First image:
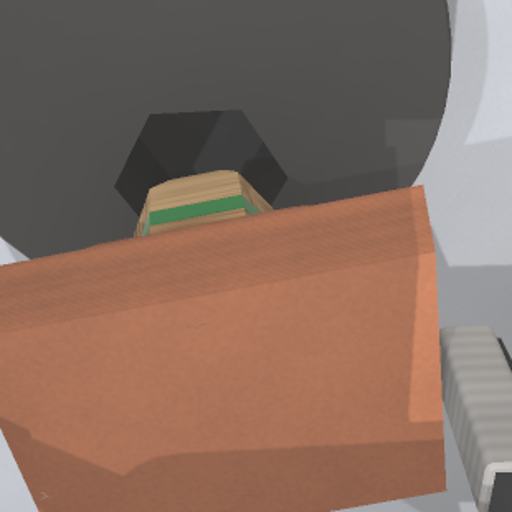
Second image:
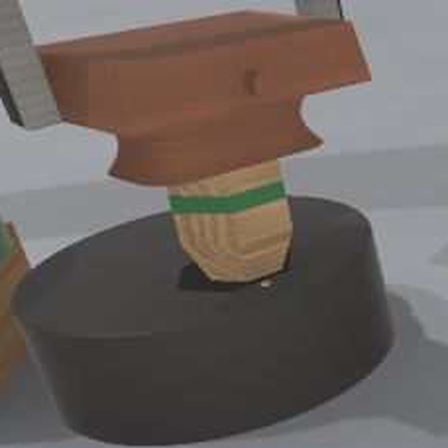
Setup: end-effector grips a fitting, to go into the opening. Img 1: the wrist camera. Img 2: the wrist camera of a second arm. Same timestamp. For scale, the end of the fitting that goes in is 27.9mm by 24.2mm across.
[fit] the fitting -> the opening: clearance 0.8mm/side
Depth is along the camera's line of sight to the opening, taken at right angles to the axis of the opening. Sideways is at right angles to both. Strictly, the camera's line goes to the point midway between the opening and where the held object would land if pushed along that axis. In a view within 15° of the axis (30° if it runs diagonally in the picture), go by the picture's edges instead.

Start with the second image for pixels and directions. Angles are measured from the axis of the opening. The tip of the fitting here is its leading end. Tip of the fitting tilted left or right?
Left
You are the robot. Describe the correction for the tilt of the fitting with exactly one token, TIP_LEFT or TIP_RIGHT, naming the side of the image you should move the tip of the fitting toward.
TIP_RIGHT
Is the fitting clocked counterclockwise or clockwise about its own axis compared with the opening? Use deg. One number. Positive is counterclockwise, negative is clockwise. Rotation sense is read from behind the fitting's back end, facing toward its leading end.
7
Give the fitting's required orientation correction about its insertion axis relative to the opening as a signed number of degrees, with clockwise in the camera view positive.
7°
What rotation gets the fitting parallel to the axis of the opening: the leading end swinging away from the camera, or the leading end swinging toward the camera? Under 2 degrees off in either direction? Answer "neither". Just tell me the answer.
neither
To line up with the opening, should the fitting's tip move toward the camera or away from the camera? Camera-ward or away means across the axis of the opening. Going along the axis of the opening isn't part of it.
away
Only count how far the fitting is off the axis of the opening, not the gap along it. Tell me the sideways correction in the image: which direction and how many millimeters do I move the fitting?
Left, 2.4 mm
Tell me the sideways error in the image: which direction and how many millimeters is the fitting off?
Right, 2.4 mm
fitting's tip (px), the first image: (205, 214)
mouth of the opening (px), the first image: (200, 182)
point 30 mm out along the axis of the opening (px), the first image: (197, 283)
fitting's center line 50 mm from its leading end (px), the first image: (225, 413)
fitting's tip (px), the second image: (245, 268)
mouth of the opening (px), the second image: (235, 268)
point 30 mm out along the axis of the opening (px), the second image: (196, 143)
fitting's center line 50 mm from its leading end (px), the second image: (191, 43)
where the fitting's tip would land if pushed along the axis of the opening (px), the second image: (247, 273)
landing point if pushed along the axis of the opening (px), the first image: (205, 210)
